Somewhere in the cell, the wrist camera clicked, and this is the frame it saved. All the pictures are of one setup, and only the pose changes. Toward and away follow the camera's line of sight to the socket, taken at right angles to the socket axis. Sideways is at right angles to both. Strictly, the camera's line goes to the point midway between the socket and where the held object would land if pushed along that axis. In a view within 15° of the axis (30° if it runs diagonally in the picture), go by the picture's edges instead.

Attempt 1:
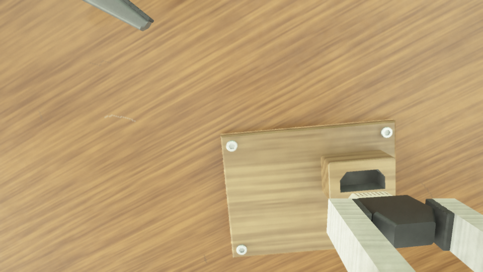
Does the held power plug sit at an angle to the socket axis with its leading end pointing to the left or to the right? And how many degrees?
left, 10°
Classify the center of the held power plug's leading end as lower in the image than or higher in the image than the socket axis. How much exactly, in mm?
lower, 2 mm
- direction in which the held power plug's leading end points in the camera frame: [-0.18, -0.17, 0.97]
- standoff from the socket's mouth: 23 mm

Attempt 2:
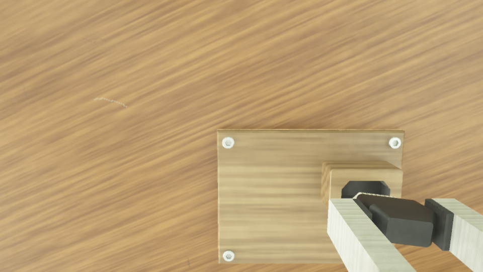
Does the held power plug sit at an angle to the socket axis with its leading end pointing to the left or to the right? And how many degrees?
0°
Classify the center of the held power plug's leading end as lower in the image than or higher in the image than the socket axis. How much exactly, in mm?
lower, 2 mm
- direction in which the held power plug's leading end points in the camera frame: [0.00, -0.10, 1.00]
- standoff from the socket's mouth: 11 mm

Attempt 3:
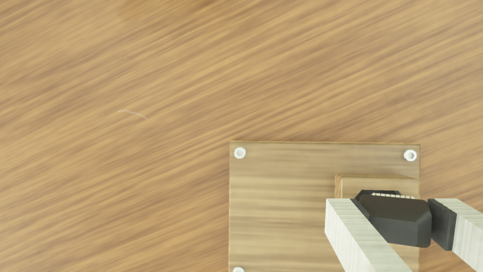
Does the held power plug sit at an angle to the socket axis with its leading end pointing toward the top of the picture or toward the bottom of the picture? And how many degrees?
up, 15°
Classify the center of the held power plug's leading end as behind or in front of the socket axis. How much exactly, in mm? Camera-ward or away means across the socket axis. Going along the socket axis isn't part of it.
behind, 3 mm
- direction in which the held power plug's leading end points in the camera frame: [0.42, -0.10, 0.90]
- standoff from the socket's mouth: 5 mm

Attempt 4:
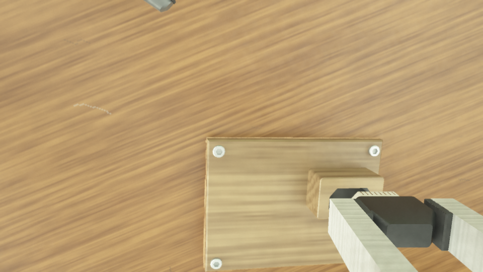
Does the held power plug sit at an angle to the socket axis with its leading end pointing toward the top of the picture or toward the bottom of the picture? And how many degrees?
up, 5°
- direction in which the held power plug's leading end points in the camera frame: [0.00, -0.19, 0.98]
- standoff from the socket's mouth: 19 mm

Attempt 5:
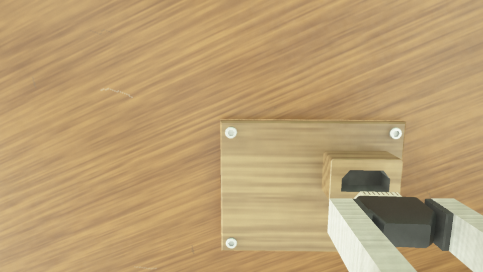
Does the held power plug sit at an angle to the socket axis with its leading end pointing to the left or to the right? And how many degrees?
right, 3°
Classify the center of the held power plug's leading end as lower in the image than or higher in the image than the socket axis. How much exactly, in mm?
lower, 5 mm
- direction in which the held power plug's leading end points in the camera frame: [0.07, -0.18, 0.98]
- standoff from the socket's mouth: 14 mm

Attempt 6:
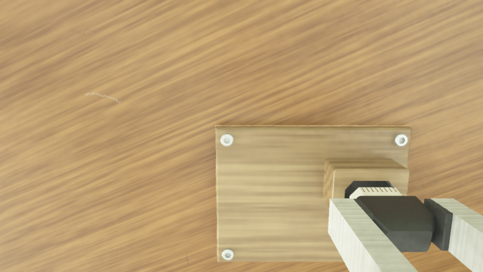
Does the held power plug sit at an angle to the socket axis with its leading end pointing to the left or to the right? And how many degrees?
right, 5°
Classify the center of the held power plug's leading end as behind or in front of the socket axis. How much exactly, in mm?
0 mm
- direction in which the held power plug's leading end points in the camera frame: [0.00, -0.34, 0.94]
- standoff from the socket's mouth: 5 mm
